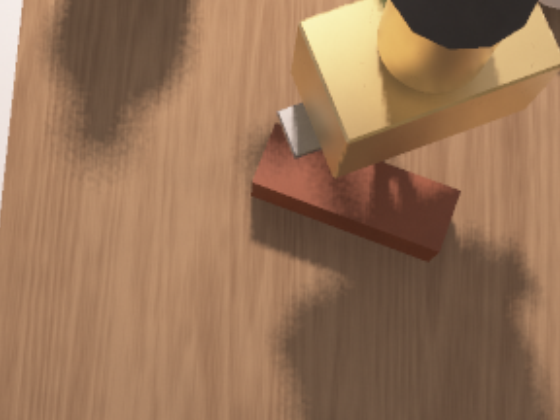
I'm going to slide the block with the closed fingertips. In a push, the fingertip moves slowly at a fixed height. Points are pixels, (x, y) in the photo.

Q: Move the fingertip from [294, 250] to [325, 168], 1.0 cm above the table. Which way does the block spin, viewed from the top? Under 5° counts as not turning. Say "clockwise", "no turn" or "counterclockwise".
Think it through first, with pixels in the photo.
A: In the photo, it goes mostly up.
The center of mass is at [353, 193].
The push's line passes left of the center of mass.
Pushing up, left of the center of mass, turns it clockwise.
Answer: clockwise
